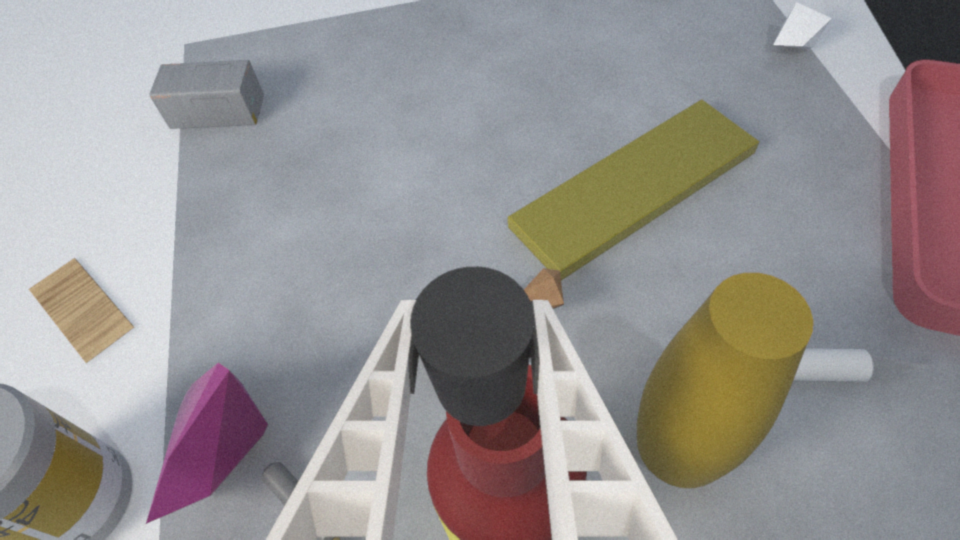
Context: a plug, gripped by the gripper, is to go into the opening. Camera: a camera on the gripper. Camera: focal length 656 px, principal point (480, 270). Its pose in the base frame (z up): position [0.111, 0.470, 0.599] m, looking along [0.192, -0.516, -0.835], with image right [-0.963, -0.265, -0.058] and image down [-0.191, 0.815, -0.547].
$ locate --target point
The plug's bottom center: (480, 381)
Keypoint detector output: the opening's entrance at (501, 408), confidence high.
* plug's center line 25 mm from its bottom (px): (473, 328)
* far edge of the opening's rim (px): (496, 368)
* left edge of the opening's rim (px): (457, 412)
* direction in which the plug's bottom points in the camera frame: [0.06, 0.52, 0.85]
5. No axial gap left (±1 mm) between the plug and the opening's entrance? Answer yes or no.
no
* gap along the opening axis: 20.6 mm
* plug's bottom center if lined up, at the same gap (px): (498, 371)
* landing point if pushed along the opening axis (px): (485, 416)
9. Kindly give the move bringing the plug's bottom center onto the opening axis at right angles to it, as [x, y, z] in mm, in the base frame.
[-3.0, -3.0, 0.0]
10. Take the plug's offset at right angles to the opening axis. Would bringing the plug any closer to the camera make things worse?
Yes
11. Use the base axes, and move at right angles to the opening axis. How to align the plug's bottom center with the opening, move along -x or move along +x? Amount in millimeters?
-x, 3.0 mm
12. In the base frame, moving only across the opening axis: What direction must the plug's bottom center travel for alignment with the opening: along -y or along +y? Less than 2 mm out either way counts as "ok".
-y
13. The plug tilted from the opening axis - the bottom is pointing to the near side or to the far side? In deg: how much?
far side, 2 degrees
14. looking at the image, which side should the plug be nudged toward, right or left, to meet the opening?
right
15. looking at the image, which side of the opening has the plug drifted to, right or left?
left
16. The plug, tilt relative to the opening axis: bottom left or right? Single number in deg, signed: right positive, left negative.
0
